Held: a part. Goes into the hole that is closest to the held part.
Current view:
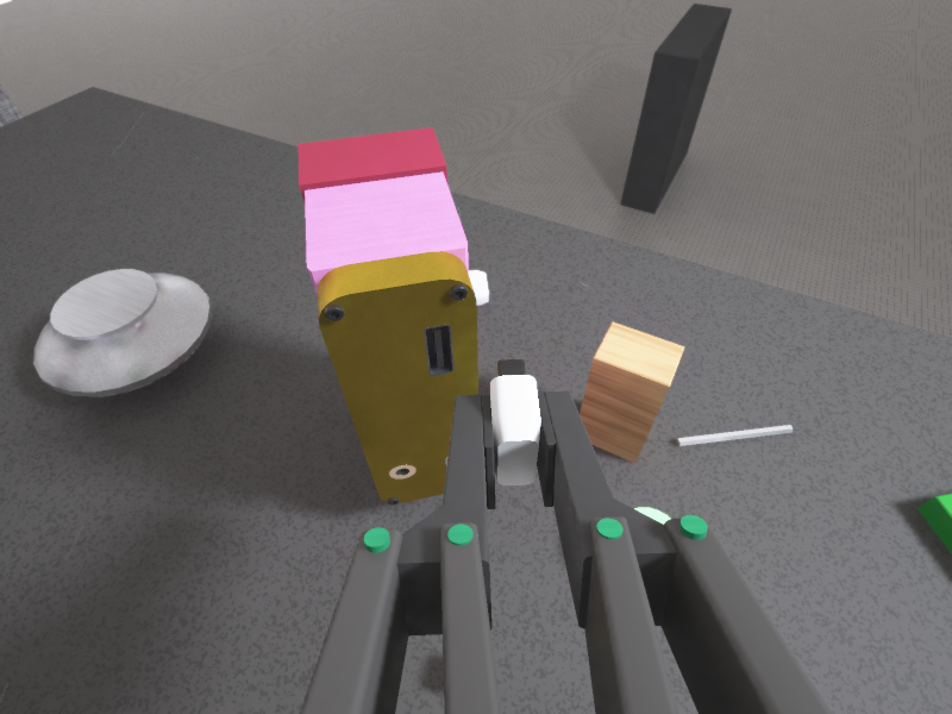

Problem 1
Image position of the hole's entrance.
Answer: (439, 351)

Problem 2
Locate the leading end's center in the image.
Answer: (510, 384)

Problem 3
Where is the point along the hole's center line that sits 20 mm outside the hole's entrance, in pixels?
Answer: (451, 399)

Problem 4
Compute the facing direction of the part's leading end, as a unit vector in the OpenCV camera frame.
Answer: [-0.03, -0.77, 0.64]

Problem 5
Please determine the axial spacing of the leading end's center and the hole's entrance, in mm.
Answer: 25.9 mm

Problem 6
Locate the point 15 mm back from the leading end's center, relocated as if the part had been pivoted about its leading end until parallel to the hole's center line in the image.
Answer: (524, 427)

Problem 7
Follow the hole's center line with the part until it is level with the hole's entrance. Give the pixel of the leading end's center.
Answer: (488, 321)

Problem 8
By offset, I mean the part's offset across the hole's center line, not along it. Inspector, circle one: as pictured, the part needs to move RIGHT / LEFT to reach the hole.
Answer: Left

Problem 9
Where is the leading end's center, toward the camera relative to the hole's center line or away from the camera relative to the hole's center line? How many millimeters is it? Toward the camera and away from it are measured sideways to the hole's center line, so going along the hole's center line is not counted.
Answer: Toward, 7.5 mm

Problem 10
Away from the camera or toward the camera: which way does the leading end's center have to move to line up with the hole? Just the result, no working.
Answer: Away

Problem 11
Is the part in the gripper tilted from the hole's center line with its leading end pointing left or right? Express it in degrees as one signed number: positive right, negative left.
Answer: 11

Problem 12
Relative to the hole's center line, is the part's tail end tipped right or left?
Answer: Left

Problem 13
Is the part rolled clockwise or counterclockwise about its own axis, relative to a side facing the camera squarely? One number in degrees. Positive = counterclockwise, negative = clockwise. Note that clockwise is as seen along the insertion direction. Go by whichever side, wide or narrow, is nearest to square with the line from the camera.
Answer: -4
